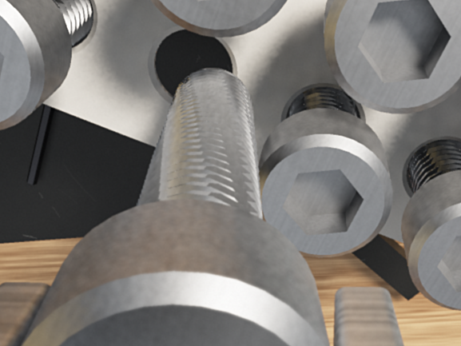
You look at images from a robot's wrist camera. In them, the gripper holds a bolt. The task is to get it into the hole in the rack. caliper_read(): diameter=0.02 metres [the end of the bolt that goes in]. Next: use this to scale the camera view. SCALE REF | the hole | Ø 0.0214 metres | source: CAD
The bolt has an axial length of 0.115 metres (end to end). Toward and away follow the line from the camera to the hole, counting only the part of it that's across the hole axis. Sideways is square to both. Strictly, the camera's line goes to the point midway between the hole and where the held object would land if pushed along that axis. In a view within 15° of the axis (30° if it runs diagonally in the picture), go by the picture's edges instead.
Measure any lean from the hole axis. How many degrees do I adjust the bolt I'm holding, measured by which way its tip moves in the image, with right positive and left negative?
4°
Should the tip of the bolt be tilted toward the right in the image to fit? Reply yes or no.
yes
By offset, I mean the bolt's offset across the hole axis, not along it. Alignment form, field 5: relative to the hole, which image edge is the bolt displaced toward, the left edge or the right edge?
Right edge
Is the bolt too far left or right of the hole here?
right
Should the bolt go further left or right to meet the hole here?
left
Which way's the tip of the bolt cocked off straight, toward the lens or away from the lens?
Away
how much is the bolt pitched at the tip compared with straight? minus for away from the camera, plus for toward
-8°
